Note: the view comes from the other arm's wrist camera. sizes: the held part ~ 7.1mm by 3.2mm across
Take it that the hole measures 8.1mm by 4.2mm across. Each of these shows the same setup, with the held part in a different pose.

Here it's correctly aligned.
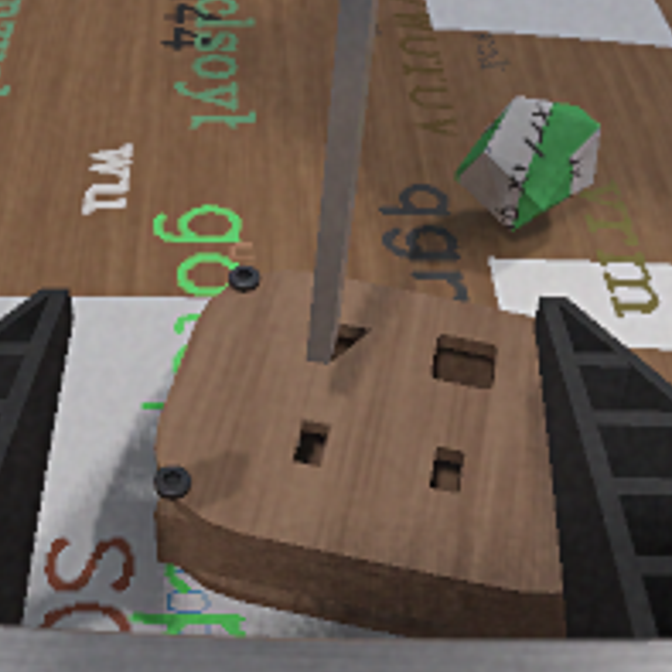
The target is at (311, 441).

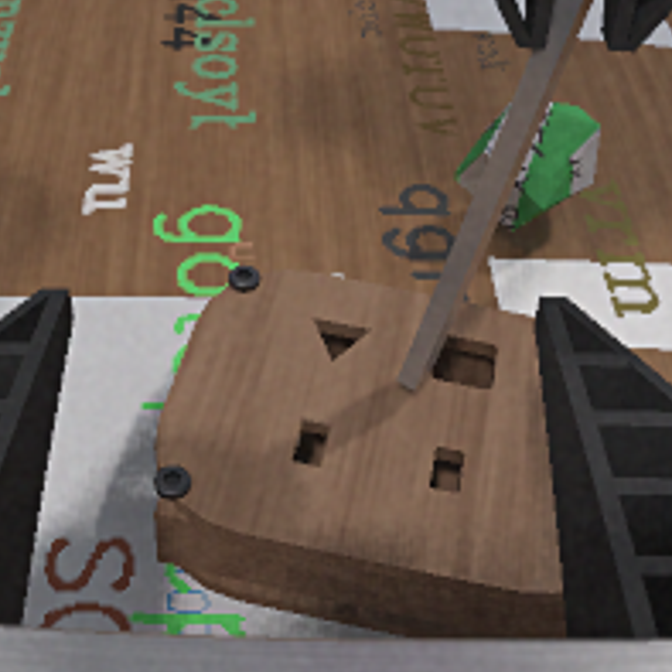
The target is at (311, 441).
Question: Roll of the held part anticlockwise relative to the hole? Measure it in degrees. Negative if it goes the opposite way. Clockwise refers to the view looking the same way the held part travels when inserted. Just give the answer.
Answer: -20

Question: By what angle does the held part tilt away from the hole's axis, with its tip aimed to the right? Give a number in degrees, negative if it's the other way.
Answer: -8

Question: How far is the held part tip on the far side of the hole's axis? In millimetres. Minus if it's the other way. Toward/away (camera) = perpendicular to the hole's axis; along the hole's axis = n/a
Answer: +13.4
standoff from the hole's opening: 4.4 mm

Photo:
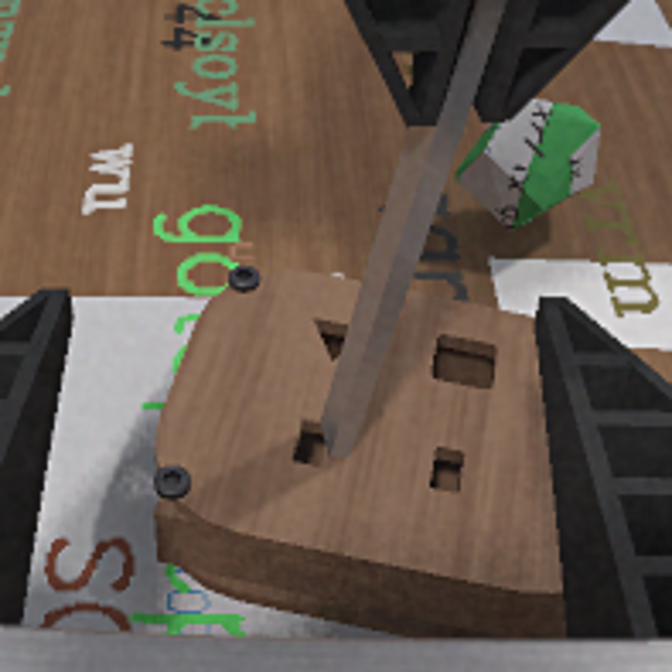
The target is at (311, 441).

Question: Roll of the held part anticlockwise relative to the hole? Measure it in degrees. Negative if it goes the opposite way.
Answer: +22

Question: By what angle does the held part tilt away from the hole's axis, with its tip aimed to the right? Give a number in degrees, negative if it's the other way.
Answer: -6

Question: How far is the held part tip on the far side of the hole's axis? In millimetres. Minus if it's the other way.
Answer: +0.9
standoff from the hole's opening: 0.5 mm

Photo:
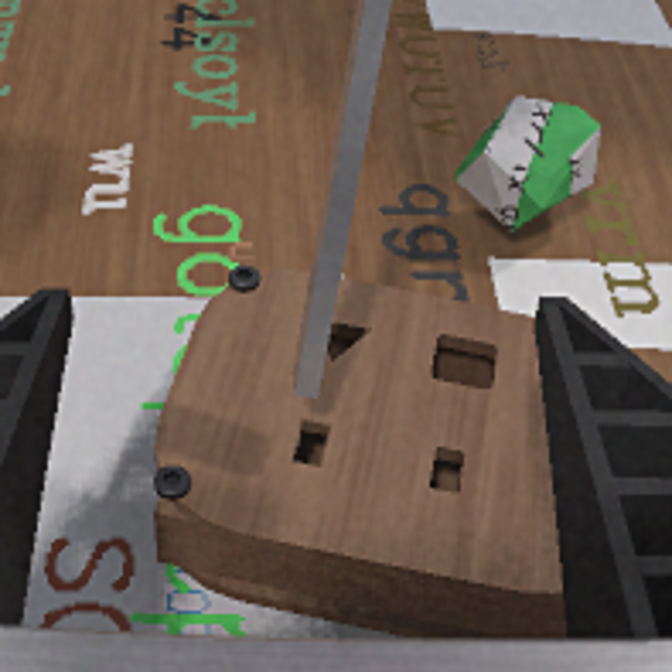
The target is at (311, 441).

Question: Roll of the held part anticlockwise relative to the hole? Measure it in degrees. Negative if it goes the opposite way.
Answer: +13

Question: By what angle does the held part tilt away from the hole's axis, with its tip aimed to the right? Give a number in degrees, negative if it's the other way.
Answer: -4

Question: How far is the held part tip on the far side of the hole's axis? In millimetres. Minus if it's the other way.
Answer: +0.2
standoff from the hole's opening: 12.7 mm
